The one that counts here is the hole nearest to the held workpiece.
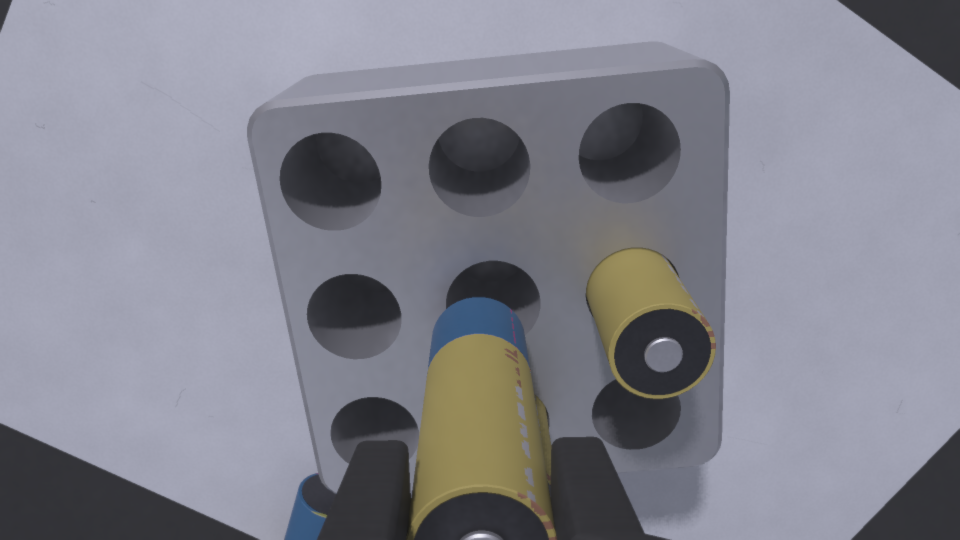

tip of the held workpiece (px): (478, 340)
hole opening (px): (493, 304)
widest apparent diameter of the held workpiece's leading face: 93 px
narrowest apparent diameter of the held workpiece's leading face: 85 px
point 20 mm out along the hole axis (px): (495, 344)
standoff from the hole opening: 8 mm
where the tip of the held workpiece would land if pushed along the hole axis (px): (478, 324)
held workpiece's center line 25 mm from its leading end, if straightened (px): (478, 399)

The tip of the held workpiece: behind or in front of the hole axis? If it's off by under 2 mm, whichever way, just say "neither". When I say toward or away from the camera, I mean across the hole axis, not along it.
behind

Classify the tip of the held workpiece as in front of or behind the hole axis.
behind

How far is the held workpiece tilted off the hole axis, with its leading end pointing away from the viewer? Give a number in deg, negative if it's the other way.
3

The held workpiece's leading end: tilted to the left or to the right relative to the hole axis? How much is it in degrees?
0 degrees

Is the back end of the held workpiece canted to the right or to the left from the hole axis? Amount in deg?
0 degrees
